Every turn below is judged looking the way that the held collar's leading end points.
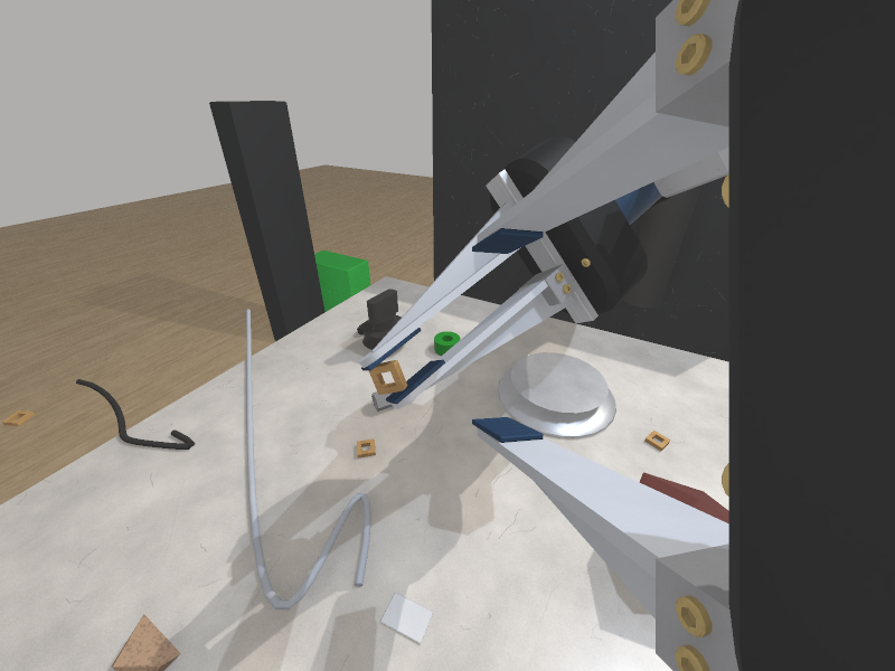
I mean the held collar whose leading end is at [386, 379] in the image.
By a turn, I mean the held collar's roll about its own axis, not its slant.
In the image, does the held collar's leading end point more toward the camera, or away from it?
toward
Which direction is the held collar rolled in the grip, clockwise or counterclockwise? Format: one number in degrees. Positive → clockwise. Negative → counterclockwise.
-18
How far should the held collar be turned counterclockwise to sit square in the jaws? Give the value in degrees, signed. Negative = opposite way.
-18
